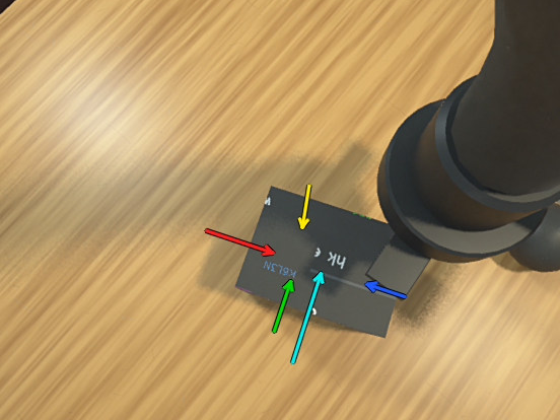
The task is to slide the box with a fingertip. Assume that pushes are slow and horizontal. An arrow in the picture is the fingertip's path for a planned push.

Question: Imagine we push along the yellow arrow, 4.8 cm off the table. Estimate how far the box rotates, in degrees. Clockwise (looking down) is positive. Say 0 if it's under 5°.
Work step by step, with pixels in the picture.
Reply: The push goes from (309, 185) to (302, 227).
In the picture, it goes mostly down.
The center of mass is at (322, 265).
The push's line passes left of the center of mass.
Pushing down, left of the center of mass, turns it counterclockwise.
Answer: -13
